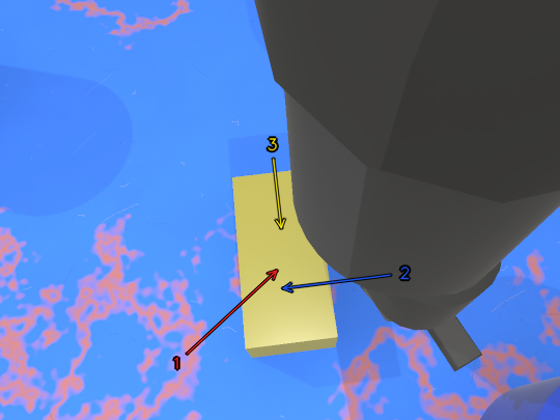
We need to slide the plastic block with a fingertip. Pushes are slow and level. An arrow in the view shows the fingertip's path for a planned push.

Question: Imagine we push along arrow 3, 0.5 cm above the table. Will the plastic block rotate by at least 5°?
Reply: No.

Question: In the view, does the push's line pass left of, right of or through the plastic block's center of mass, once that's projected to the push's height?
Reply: Through it

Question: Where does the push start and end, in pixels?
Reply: From (273, 158) to (281, 227)
